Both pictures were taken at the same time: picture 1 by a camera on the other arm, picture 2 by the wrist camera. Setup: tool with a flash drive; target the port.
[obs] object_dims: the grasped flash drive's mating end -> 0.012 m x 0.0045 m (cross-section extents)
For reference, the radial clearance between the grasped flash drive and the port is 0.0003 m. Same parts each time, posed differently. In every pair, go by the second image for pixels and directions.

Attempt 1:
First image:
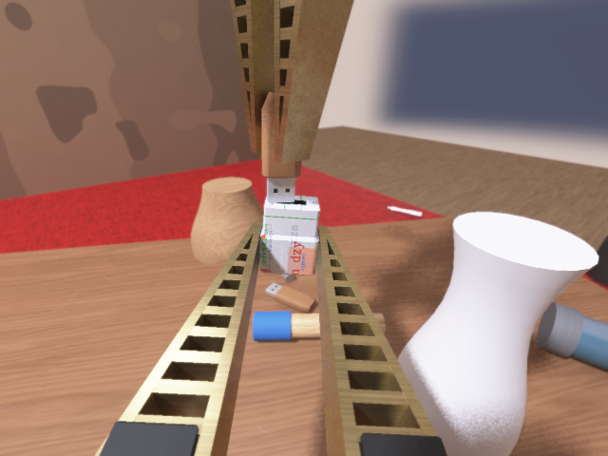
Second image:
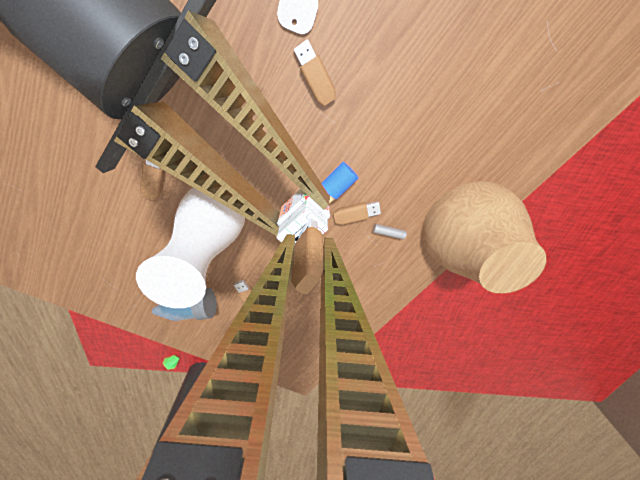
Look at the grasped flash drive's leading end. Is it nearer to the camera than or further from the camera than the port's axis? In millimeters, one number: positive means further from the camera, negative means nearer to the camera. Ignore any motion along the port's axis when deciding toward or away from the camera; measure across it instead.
-4

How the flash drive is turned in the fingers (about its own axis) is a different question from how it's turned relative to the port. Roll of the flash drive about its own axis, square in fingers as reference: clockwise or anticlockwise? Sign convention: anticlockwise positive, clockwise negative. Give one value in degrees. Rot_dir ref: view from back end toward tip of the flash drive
-29

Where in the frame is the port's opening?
[301, 233]

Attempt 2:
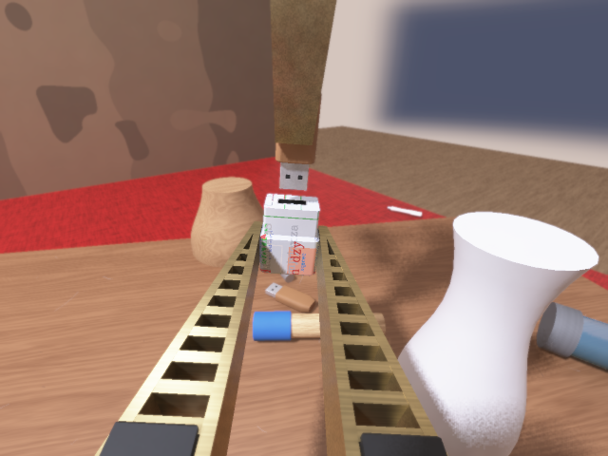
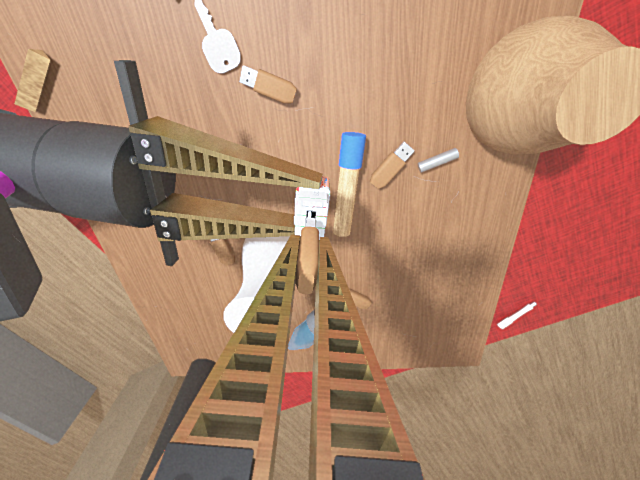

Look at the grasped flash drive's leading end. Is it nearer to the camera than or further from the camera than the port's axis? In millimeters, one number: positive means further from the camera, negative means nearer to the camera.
0

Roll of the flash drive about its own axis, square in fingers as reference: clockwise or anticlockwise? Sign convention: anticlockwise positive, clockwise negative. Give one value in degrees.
0

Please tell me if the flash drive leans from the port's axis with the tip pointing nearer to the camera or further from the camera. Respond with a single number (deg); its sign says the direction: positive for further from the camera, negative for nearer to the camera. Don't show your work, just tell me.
0

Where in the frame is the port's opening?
[310, 221]

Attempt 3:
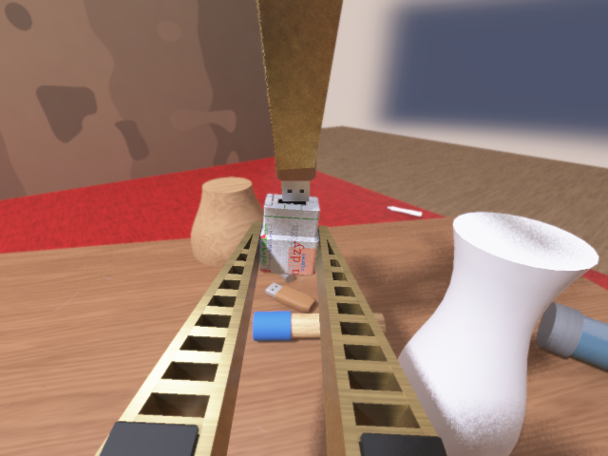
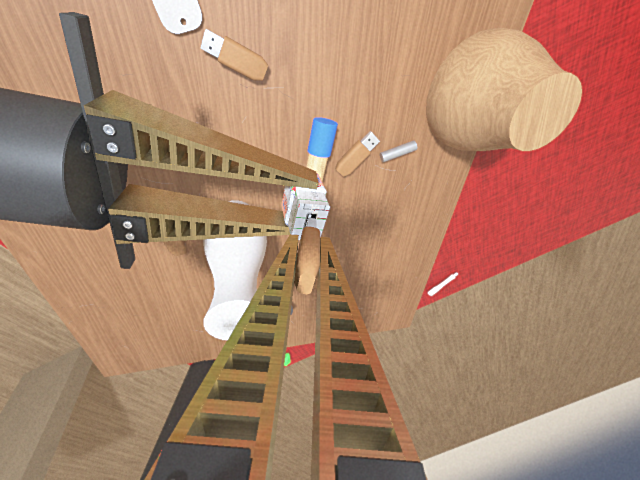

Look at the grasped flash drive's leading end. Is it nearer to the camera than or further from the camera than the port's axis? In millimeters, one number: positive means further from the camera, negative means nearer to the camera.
+1

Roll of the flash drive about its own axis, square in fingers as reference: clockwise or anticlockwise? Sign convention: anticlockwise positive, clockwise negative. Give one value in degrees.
-7

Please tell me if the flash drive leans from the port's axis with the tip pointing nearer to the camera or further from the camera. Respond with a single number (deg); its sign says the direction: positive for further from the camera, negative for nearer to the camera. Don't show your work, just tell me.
+10

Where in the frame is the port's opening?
[309, 223]

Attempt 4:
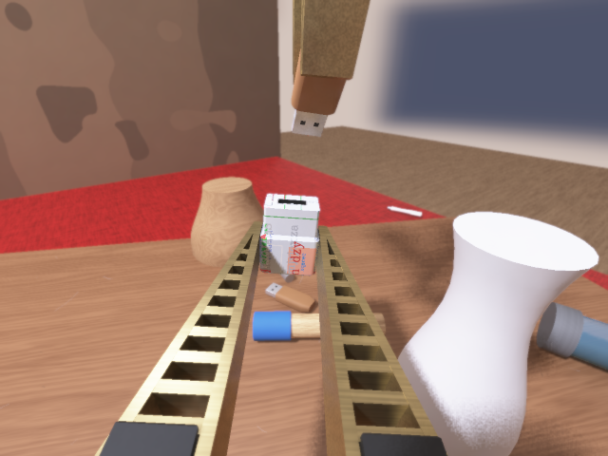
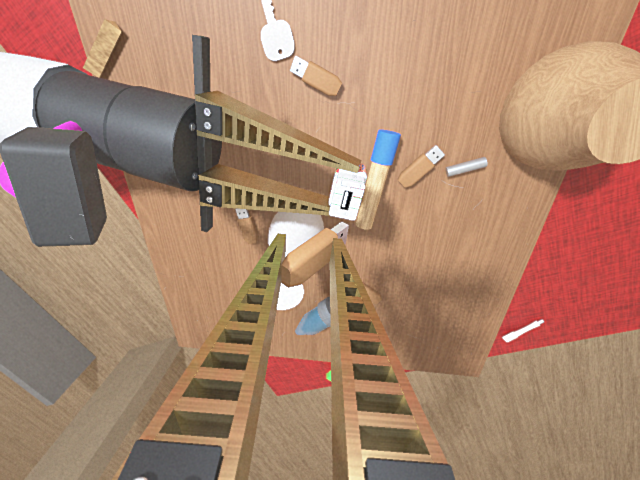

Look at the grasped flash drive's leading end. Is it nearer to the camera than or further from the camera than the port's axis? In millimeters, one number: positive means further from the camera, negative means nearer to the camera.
+4

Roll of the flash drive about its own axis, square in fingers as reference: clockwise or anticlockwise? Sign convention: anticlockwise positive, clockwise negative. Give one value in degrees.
+2

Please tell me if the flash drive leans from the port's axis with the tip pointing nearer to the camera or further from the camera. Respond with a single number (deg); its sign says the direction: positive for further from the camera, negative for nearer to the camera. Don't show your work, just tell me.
-2

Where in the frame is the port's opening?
[346, 200]

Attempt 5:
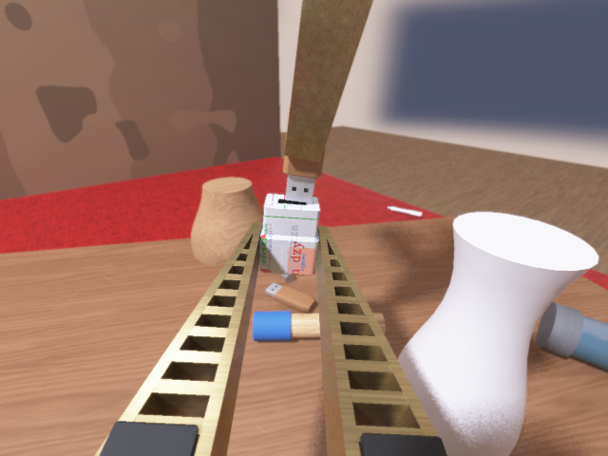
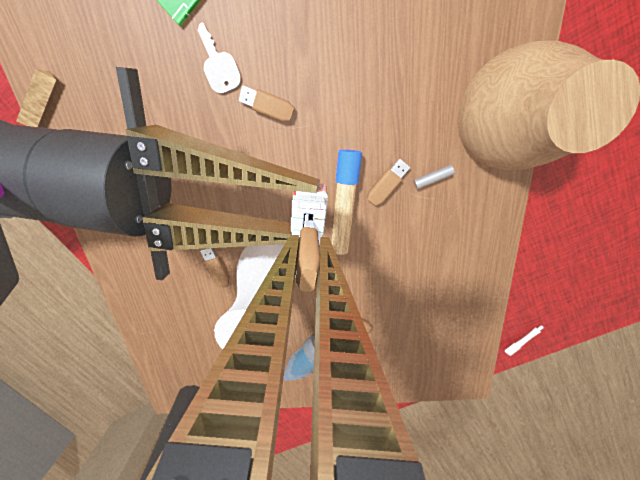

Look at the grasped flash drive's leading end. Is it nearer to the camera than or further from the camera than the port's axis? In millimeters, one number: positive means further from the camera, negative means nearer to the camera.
+3

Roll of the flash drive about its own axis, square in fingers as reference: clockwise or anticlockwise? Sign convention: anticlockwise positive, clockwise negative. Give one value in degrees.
-3

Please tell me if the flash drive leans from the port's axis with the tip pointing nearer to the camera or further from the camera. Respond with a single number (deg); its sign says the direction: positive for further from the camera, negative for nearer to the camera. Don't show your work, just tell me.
-2

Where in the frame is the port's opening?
[307, 224]

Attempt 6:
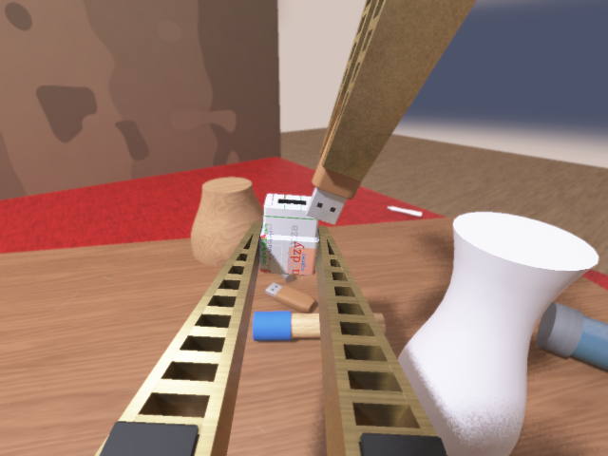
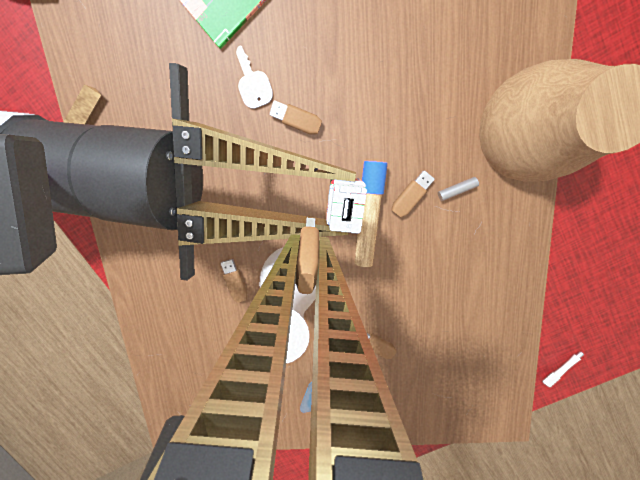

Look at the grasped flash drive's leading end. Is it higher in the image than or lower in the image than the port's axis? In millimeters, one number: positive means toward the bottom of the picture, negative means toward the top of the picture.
+9

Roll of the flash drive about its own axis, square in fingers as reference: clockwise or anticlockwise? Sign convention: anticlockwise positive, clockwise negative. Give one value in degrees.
0

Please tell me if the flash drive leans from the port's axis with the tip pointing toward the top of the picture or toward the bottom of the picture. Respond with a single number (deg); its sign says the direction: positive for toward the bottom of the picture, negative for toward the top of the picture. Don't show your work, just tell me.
-16

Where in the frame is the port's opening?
[347, 209]
